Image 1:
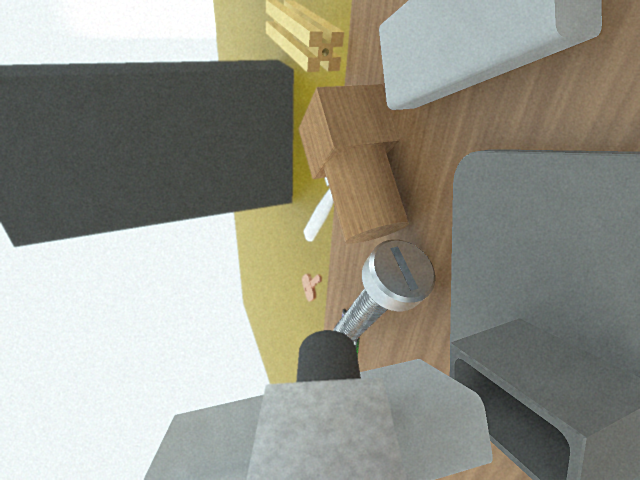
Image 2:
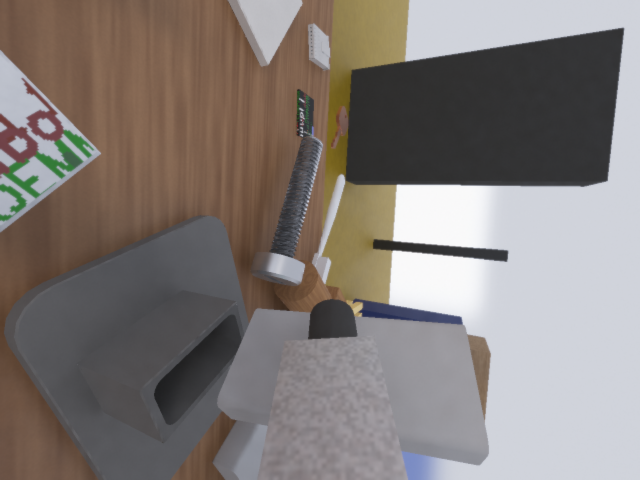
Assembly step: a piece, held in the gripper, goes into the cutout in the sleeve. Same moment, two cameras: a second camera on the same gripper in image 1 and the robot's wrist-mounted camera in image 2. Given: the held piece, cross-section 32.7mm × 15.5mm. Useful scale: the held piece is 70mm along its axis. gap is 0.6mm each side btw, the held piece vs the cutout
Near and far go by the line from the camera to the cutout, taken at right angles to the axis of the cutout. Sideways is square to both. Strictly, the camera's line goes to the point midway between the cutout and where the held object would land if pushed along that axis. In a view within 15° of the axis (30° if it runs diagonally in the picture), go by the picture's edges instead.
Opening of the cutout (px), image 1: [501, 417]
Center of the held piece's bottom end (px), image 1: [448, 402]
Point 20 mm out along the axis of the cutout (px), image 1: [437, 447]
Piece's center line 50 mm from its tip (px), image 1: [255, 452]
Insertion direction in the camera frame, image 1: [0.92, -0.19, 0.34]
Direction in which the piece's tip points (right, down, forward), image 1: [0.97, -0.15, 0.19]
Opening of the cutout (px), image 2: [205, 363]
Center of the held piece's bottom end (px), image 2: [246, 359]
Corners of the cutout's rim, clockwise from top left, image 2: [150, 389], [234, 310], [243, 345], [169, 430]
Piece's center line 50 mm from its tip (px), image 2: [397, 378]
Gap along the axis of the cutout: 10.2 mm
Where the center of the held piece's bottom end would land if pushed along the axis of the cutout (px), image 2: [223, 352]
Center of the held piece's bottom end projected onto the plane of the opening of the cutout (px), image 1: [479, 390]
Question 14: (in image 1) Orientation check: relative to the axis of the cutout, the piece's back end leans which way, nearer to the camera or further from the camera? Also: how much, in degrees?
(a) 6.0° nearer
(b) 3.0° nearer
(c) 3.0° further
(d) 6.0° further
d
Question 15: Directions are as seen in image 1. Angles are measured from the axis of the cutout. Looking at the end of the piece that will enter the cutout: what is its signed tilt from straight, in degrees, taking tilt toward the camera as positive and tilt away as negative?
6.0°
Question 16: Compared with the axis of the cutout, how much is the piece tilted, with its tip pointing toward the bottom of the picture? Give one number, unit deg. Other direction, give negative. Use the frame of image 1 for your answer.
7.1
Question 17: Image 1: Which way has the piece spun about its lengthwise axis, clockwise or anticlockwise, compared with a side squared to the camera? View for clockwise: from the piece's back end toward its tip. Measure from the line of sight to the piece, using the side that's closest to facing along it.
Clockwise
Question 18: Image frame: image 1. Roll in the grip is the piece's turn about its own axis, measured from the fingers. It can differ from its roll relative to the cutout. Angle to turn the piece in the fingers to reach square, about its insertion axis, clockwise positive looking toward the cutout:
+20.9°
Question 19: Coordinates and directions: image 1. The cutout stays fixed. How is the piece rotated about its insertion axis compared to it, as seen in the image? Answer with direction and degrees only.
counterclockwise 18.1 degrees
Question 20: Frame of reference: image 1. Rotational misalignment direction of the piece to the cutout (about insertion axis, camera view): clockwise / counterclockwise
counterclockwise
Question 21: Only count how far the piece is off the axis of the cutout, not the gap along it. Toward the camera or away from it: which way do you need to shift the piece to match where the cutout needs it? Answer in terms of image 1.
Toward
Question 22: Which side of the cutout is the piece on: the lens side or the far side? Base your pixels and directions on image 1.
the far side
